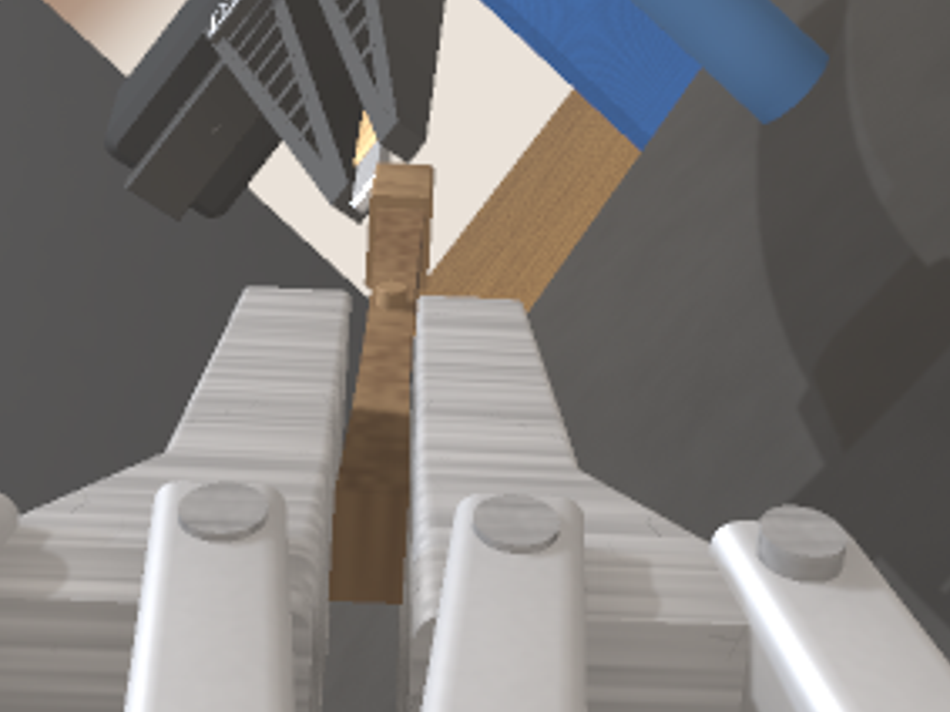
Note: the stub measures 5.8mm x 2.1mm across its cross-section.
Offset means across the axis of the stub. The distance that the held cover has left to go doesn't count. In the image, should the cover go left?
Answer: Yes
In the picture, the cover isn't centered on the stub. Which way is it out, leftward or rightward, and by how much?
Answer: Rightward, 4 mm
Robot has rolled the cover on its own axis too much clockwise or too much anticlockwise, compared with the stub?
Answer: anticlockwise
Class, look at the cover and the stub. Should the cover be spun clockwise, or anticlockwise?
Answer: clockwise
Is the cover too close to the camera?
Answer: Yes.
